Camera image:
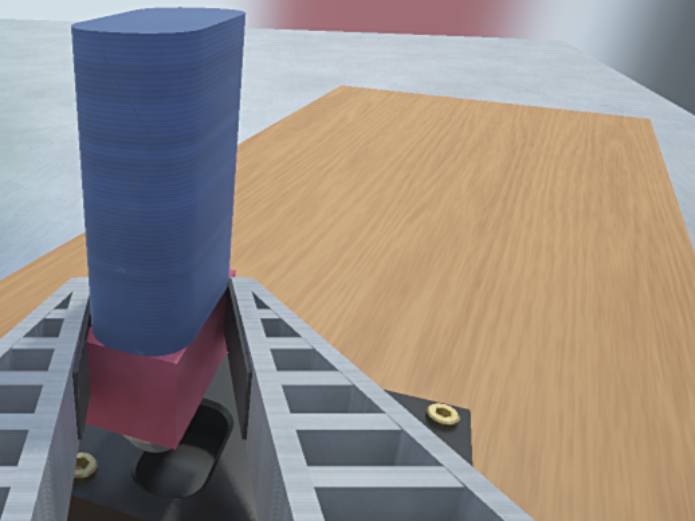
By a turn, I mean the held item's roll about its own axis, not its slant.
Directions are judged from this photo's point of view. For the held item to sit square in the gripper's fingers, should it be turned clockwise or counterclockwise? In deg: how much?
counterclockwise, 22°
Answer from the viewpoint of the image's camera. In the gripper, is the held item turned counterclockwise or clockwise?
clockwise
